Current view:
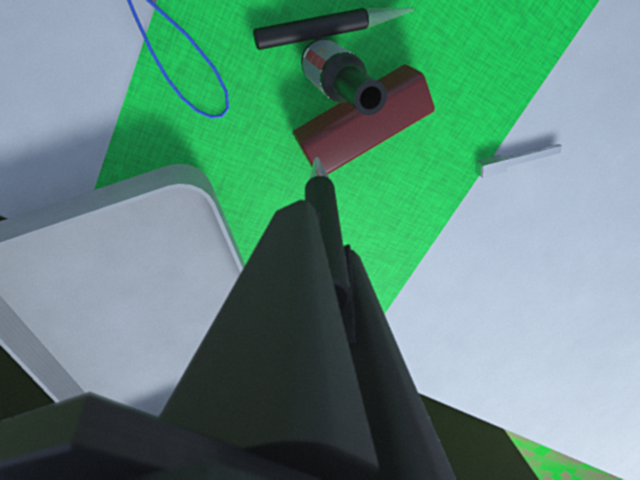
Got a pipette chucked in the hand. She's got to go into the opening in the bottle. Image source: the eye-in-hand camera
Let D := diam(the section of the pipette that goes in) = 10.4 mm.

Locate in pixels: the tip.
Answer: x=317, y=159
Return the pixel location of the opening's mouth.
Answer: x=370, y=98
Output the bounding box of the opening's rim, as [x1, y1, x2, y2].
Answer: [359, 86, 381, 109]
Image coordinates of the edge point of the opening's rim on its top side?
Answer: x=371, y=86
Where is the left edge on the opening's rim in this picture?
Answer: x=359, y=98
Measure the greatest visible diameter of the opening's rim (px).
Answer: 25 px
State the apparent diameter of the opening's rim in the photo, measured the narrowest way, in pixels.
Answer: 21 px
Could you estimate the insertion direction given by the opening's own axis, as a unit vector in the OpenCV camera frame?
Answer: [-0.27, -0.52, 0.81]
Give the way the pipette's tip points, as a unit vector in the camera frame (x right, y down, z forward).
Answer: [-0.04, -0.52, 0.85]
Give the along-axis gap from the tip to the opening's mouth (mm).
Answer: 19.2 mm
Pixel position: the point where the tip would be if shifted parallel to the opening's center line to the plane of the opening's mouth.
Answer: x=306, y=143
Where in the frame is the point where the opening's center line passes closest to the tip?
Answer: x=386, y=110
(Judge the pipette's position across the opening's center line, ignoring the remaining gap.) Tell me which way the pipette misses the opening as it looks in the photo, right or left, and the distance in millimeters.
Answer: Left, 30.8 millimeters
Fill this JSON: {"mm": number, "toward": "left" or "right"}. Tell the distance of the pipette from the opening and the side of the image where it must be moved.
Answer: {"mm": 30.8, "toward": "right"}
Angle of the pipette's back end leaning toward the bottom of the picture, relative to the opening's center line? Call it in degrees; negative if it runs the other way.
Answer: -1.3
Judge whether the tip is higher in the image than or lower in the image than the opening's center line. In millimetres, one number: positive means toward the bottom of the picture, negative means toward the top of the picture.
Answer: +18.9
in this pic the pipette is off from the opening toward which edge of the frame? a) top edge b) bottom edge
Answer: b
